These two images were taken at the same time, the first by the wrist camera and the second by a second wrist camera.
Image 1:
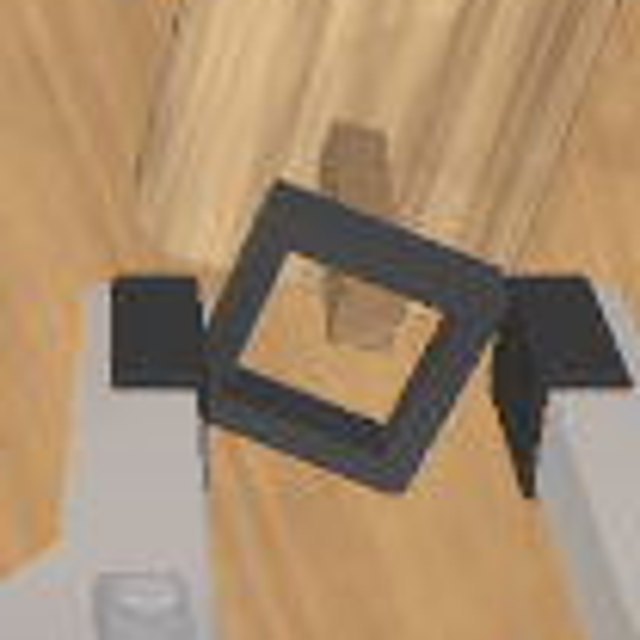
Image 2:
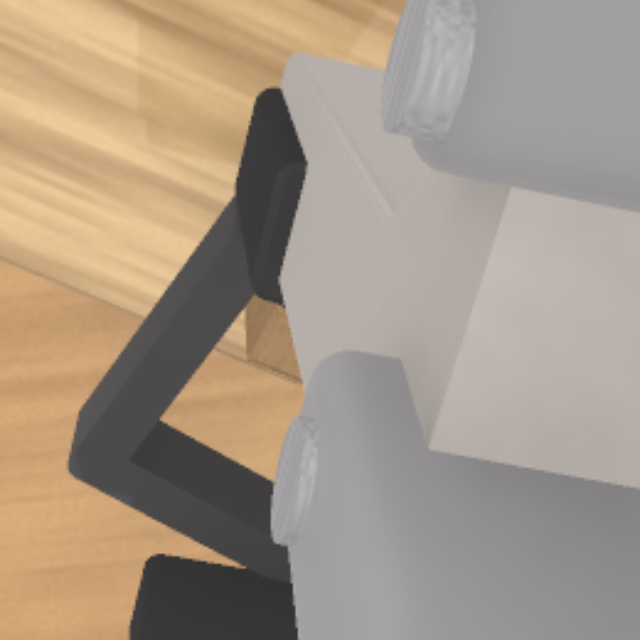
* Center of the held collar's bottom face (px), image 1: (340, 324)
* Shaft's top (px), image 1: (367, 323)
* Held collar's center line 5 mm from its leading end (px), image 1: (338, 348)
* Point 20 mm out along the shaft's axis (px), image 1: (378, 433)
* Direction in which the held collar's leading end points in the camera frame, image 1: [0.15, -0.50, 0.85]
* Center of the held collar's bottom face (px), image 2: (290, 383)
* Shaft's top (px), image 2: (304, 345)
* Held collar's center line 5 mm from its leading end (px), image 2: (290, 420)
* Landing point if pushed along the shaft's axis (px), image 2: (289, 375)
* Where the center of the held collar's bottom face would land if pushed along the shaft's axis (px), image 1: (340, 318)

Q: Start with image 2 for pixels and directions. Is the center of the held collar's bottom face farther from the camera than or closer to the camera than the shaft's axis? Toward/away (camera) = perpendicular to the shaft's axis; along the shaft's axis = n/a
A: Farther

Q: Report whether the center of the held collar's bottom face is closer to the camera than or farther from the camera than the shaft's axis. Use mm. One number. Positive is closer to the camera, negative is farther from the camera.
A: -2

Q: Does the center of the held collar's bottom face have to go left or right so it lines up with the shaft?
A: Right

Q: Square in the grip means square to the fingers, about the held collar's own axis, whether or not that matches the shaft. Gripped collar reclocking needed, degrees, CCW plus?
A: +20°

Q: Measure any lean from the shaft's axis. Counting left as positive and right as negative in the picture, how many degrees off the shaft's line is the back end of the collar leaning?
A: 3°

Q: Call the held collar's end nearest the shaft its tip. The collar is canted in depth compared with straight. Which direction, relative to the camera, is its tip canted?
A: Toward the camera

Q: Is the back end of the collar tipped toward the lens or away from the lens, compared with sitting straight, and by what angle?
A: Away from the lens, 4°

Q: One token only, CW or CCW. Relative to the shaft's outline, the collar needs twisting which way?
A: CCW

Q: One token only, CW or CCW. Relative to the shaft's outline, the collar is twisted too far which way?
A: CW

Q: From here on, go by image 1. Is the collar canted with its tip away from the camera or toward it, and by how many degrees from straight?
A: Tip away from the camera, 2°

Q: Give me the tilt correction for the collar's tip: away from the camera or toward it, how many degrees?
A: Toward the camera, 2°
